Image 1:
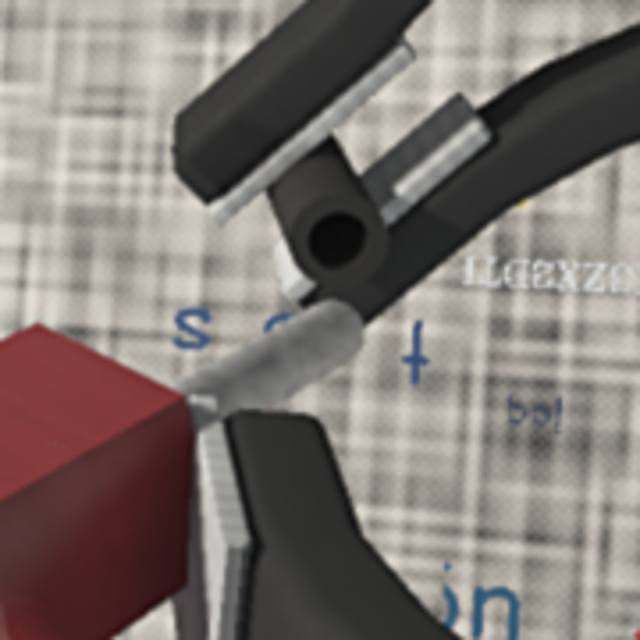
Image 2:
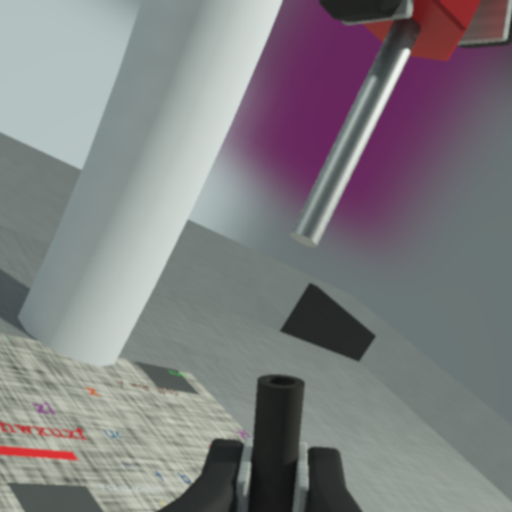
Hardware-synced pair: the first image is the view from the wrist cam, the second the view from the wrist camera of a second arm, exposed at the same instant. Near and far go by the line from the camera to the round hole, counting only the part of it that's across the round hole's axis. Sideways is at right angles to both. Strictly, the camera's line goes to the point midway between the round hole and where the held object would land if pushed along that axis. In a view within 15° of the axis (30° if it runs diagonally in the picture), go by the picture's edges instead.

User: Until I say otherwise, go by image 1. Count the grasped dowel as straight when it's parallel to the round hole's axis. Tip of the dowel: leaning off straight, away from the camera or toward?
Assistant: Away

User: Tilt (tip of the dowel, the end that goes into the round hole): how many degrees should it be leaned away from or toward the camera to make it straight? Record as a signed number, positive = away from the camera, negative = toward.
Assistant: -15°

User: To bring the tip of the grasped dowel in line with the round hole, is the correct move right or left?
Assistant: right

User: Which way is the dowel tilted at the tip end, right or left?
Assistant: Right
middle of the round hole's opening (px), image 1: [338, 241]
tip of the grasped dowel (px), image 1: [334, 332]
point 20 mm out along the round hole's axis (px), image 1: [374, 315]
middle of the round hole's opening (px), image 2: [281, 381]
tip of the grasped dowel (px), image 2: [303, 240]
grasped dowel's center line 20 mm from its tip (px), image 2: [359, 124]
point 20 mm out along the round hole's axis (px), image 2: [291, 255]
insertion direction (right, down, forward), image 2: [-0.06, 0.95, 0.32]
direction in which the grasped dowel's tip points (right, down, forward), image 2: [-0.44, 0.90, -0.02]
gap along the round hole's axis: 22.1 mm
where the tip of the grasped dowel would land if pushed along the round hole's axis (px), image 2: [291, 377]
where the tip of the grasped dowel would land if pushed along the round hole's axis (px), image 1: [299, 248]

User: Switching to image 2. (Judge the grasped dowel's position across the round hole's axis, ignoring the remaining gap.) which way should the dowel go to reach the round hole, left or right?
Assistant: left
